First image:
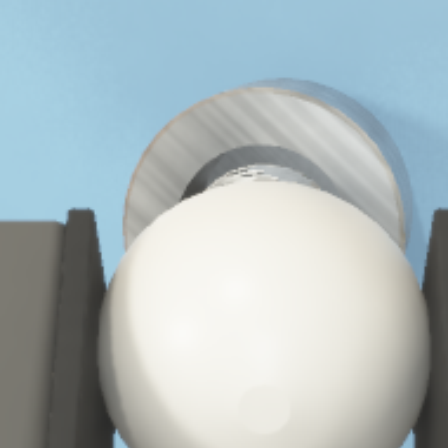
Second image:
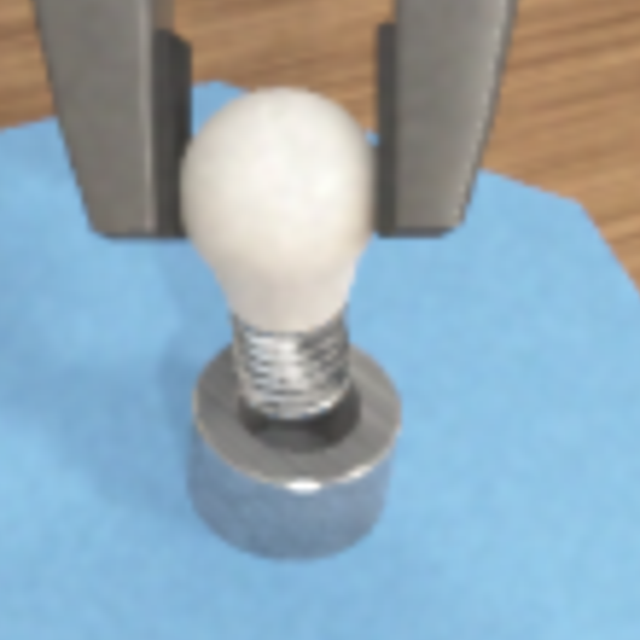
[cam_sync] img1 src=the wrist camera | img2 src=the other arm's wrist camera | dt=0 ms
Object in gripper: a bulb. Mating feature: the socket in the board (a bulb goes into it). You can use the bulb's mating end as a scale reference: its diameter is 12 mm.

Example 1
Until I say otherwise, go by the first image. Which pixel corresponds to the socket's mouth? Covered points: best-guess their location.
[261, 232]
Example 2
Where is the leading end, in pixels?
[264, 239]
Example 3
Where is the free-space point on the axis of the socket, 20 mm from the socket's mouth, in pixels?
[216, 280]
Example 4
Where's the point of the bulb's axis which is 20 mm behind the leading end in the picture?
[264, 324]
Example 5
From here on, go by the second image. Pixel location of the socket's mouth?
[297, 403]
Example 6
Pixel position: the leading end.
[293, 380]
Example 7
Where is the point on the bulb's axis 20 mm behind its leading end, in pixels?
[282, 229]
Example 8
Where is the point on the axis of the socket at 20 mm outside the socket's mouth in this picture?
[315, 270]
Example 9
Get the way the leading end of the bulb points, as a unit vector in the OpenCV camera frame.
[0.11, 0.70, 0.71]
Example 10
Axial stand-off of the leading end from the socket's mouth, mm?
3.5 mm
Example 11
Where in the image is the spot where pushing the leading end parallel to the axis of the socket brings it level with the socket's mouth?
[290, 403]
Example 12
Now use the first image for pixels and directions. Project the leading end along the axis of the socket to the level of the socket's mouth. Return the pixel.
[270, 232]
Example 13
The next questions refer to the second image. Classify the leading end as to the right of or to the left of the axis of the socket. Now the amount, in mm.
0.7 mm left
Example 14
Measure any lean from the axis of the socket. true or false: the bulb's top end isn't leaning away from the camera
false
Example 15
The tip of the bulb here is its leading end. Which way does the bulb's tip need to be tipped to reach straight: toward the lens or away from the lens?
Away from the lens, by 5°.
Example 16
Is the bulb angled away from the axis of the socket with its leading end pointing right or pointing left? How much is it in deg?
8° right
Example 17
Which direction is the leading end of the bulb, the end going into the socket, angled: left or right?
right
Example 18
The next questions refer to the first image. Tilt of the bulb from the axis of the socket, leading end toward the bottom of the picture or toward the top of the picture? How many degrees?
6° up
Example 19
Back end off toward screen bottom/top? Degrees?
Toward screen bottom, 6°
